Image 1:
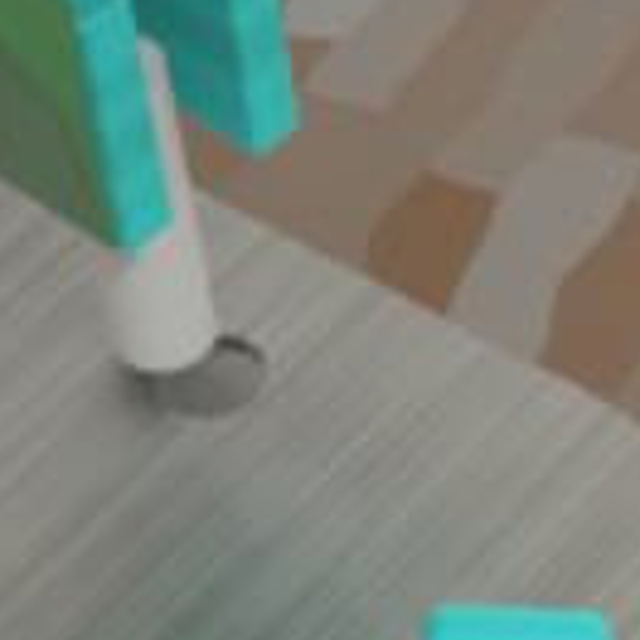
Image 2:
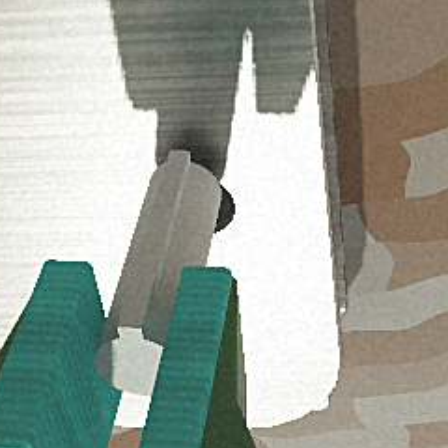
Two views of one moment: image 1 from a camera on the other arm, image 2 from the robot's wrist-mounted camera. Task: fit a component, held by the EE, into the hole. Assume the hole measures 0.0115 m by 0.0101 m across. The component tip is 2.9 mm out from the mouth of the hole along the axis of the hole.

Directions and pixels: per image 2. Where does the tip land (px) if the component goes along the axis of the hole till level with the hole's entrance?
(189, 176)

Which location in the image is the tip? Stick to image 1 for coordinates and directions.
(163, 332)

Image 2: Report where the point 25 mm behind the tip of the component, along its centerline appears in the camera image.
(146, 337)

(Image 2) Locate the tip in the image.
(185, 190)

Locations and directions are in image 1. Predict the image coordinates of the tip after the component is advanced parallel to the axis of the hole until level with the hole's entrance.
(168, 355)

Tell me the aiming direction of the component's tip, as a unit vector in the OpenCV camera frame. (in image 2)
[0.08, -0.75, 0.66]

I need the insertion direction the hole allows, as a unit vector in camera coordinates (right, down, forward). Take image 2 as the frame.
[0.08, -0.75, 0.66]

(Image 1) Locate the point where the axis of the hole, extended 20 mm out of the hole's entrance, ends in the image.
(177, 205)

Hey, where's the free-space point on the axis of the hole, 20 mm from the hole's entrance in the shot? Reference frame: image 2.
(170, 314)

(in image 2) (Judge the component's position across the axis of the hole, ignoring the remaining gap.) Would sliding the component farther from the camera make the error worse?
No

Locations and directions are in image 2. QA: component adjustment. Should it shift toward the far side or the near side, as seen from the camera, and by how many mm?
Far side, 4 mm

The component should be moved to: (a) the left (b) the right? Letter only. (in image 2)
b

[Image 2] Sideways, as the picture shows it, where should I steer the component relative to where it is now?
Further right

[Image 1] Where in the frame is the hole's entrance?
(211, 375)

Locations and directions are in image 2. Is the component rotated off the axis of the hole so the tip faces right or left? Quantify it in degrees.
0 degrees

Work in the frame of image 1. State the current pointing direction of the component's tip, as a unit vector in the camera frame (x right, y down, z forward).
[0.06, 0.56, 0.82]

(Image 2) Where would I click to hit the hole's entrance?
(197, 205)
